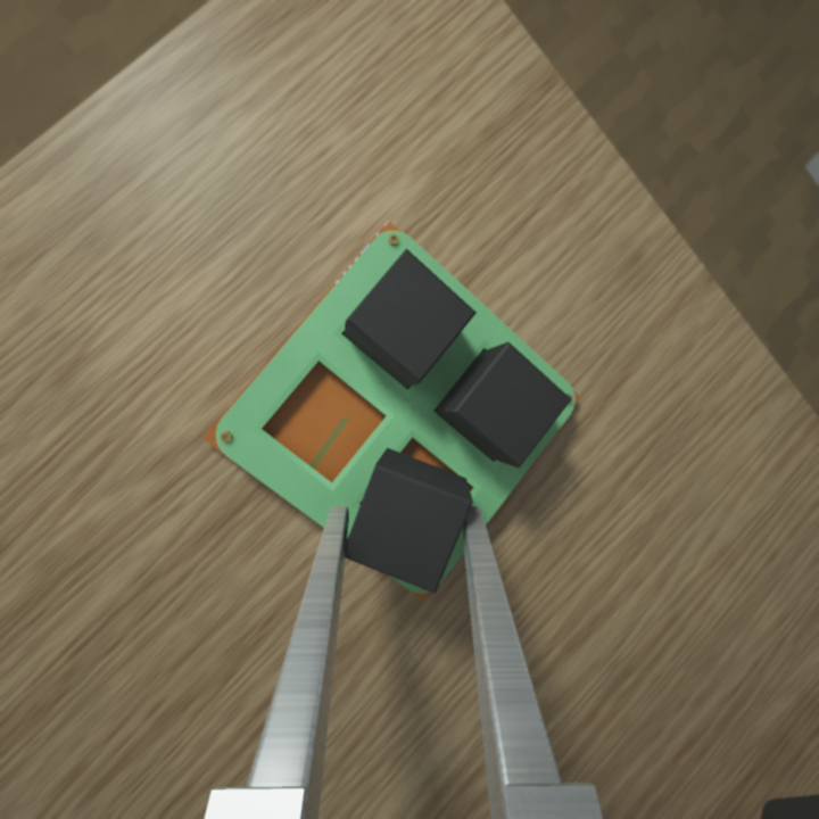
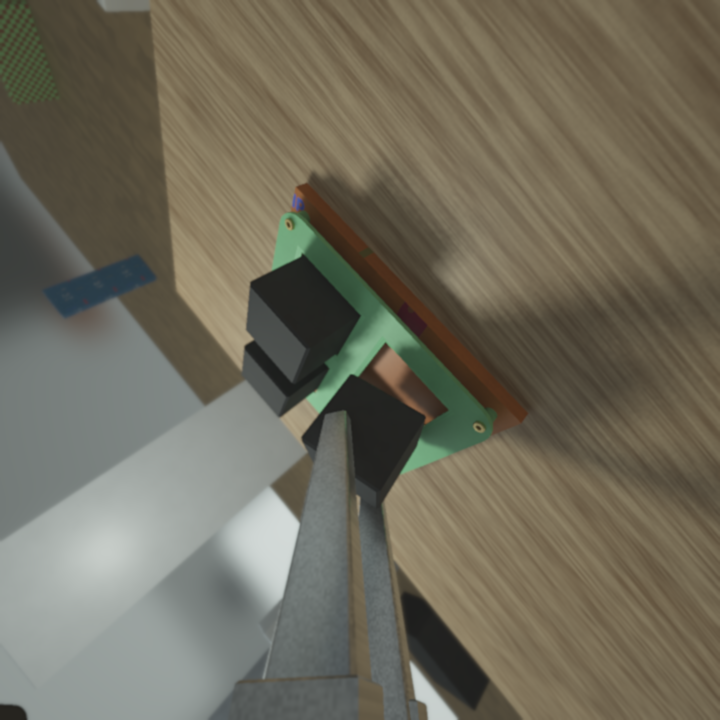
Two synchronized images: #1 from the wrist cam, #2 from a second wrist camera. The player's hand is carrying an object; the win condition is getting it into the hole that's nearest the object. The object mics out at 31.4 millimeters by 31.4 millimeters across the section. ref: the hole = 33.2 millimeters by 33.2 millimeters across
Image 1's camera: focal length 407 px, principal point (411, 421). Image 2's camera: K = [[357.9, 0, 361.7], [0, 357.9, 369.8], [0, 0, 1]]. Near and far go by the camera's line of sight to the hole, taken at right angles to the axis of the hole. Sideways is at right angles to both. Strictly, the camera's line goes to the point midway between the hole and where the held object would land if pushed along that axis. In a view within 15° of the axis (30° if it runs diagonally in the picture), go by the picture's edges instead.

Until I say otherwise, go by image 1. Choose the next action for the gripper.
Tilt the object's back end 14° right and 4° up in the image, pivoting on its leading end. Turn it 19° clockwise, as seen from its back end. Move the object 4 mm right. Then push it straight in.
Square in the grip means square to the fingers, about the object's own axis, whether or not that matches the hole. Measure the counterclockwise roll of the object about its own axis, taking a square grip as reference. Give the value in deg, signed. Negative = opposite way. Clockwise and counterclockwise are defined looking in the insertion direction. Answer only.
-21
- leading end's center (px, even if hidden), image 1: (411, 500)
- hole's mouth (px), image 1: (418, 495)
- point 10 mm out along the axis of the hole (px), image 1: (423, 501)
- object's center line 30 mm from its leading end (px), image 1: (405, 529)
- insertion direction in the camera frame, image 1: [-0.18, -0.04, 0.98]
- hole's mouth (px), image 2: (396, 393)
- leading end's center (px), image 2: (387, 410)
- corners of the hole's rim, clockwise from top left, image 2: (384, 342), (448, 411), (407, 436), (355, 378)
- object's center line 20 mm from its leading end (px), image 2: (358, 452)
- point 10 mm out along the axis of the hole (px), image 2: (380, 408)
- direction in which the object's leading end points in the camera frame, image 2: [0.56, -0.73, 0.40]
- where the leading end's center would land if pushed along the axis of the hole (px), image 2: (397, 400)
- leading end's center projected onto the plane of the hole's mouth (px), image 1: (408, 496)
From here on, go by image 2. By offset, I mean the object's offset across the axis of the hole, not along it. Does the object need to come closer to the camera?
Yes.
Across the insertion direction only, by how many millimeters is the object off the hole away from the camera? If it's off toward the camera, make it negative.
+3 mm
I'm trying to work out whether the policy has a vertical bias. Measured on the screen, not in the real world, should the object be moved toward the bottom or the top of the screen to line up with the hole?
Top
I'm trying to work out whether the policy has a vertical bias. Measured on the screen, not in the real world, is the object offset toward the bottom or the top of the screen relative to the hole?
Bottom
